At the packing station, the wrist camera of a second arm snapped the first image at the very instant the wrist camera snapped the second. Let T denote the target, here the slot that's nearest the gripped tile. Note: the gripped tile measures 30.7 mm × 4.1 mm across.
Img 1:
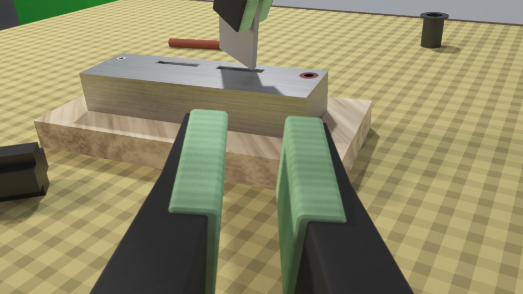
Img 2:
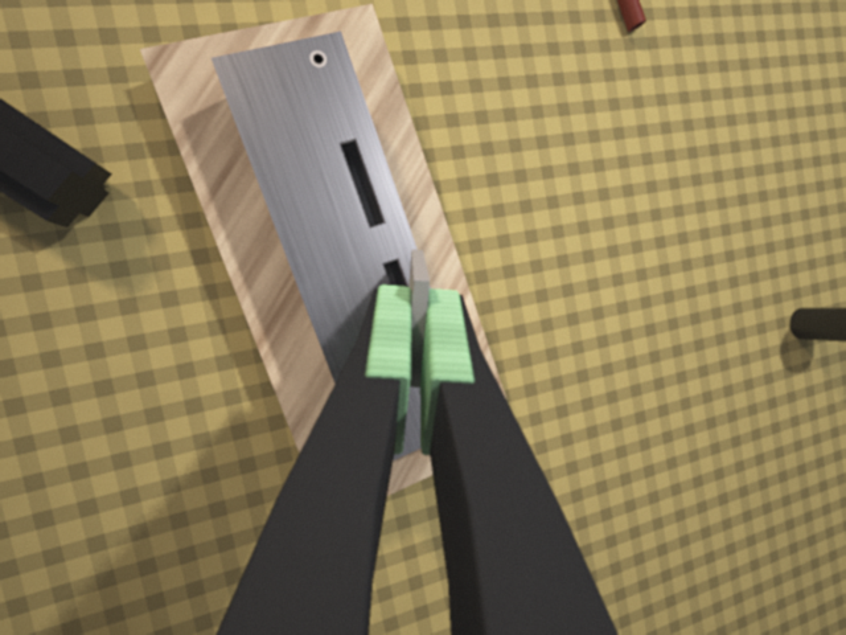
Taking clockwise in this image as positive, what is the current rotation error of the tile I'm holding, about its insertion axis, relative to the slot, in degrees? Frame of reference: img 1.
+22.3°
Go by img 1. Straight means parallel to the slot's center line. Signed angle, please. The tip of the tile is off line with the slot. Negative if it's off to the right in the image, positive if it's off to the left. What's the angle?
4.4°
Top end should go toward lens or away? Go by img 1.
away
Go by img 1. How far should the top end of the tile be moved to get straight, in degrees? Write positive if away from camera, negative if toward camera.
+20.4°
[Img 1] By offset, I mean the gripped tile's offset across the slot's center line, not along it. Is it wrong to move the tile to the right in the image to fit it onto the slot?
No
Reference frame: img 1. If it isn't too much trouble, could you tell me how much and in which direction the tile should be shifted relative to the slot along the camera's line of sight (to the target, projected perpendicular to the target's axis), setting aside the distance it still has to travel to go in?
4 mm toward the camera
